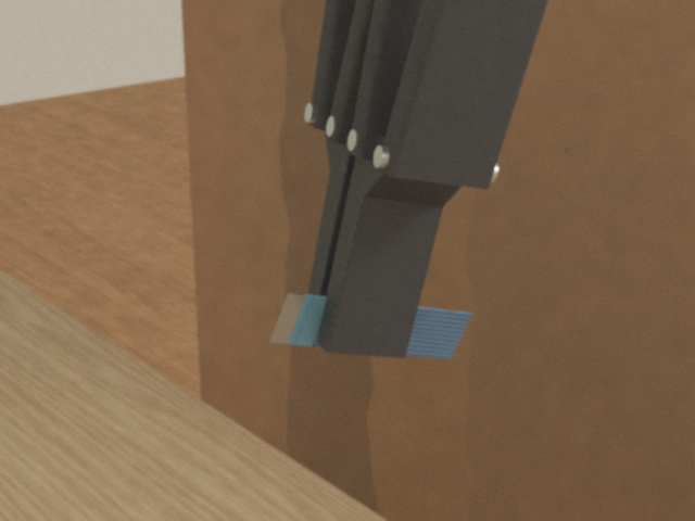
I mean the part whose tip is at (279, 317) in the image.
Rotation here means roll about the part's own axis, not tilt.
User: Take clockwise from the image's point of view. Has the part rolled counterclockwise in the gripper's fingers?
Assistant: no
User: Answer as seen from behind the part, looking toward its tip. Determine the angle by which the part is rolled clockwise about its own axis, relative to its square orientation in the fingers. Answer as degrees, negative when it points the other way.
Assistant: -19
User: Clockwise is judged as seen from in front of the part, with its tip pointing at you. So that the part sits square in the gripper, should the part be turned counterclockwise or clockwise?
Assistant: counterclockwise
